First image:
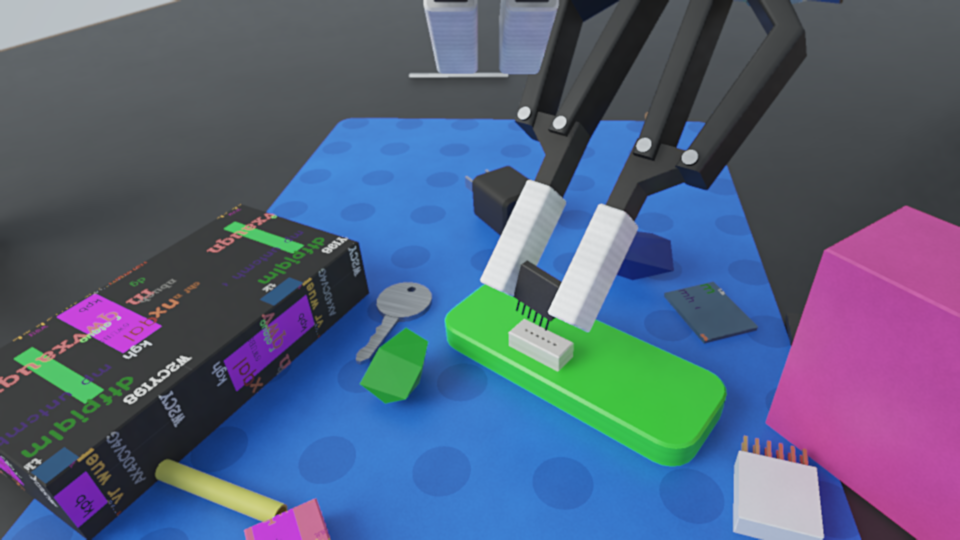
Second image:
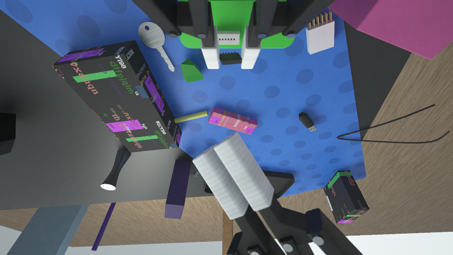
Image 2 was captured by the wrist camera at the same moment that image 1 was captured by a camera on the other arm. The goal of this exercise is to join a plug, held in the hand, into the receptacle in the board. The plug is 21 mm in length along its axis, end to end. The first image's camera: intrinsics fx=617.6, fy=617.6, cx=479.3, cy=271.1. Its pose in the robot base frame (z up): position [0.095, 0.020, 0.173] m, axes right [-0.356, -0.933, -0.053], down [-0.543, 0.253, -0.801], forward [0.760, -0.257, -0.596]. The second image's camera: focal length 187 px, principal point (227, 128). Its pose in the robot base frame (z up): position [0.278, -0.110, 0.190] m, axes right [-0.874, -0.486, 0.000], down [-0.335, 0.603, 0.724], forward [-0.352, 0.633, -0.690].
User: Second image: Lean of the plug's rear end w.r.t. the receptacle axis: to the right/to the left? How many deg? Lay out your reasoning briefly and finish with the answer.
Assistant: Leading end at (227, 52)
20 mm back along its center line: (231, 61)
If it were straight, that would be at (227, 63)
The difference has a component of 4.6 px to the right
At about 1.27 px/mm, that's 4.6 / 1.27 = 3.6 mm
Its rear end leans asin(3.6 / 20) = 10° that way, so its leading end points to the left
=> Right, 10 degrees
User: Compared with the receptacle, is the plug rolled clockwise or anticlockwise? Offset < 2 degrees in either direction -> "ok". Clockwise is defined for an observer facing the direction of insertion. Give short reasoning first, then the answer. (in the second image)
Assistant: Across its leading end, its midline runs from (219, 53) to (234, 52)
Matched to the receptacle, that would run from (219, 53) to (234, 52)
So it's rolled about 0°
=> ok
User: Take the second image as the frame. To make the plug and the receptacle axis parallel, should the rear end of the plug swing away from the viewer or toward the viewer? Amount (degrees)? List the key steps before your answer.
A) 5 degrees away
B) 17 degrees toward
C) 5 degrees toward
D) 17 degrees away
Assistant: Leading end at (227, 52)
20 mm back along its center line: (231, 61)
If it were straight, that would be at (227, 63)
The difference has a component of 2.0 px toward the viewer
At about 1.2 px/mm, that's 2.0 / 1.2 = 1.7 mm
Its rear end leans asin(1.7 / 20) = 5° that way, so its leading end points away from the viewer
=> A
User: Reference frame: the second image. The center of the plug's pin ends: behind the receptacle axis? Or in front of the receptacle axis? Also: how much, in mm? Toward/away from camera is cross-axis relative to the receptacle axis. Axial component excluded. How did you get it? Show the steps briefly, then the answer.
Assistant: The second image: leading end at (227, 52), receptacle at (227, 39)
The first image: leading end at (531, 320), receptacle at (540, 337)
Let g be the gap along the axis, d the offset away from the second image's camera, and s the offset to the right in the second image
s ≈ 0.2 mm
In the second image it looks 10.3 mm out along the axis: 0.36 g + 0.93 d = 10.3
In the first image it looks 5.8 mm out along the axis: 0.73 g - 0.55 d - 0.39 s = 5.8
Solving: g = 12.7 mm, d = 6.2 mm
=> Behind, 6.2 mm
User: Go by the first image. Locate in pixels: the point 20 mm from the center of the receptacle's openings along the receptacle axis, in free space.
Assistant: (541, 294)
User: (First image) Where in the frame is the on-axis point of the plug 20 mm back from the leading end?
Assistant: (542, 276)
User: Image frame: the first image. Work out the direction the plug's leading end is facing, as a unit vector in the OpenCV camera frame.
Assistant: [-0.14, 0.76, 0.63]
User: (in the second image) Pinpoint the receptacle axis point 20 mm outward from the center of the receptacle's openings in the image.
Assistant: (227, 49)
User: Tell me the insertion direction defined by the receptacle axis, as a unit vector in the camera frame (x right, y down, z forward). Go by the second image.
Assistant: [0.00, -0.72, 0.69]
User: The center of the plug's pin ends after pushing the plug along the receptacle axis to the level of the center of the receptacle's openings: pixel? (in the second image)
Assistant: (227, 46)
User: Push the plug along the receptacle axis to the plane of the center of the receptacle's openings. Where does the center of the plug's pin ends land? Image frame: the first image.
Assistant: (531, 346)
